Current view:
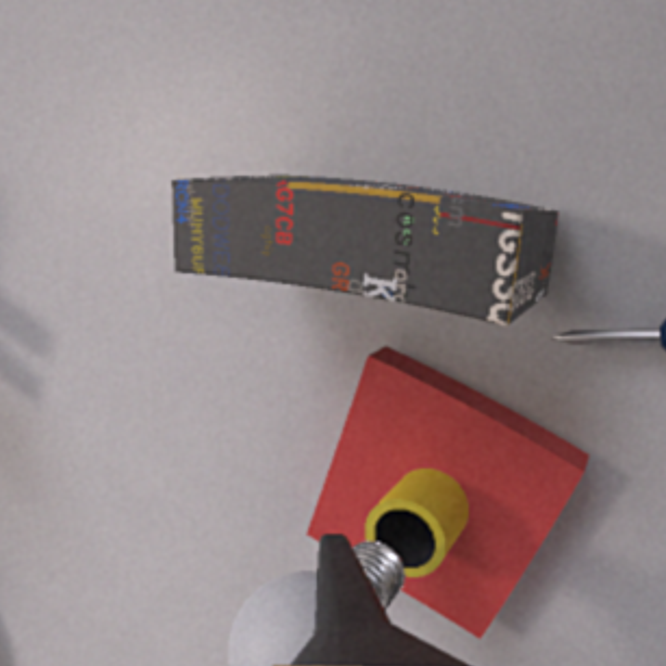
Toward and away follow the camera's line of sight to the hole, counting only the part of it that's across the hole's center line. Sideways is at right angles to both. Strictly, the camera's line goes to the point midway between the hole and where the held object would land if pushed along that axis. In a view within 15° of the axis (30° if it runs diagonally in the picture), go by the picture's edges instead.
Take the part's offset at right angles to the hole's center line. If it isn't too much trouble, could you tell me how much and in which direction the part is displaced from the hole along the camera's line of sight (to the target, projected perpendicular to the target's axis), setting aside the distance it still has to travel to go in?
1 mm away from the camera
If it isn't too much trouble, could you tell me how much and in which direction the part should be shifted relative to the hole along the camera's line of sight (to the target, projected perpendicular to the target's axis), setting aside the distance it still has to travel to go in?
1 mm toward the camera
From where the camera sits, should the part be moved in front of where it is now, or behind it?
in front
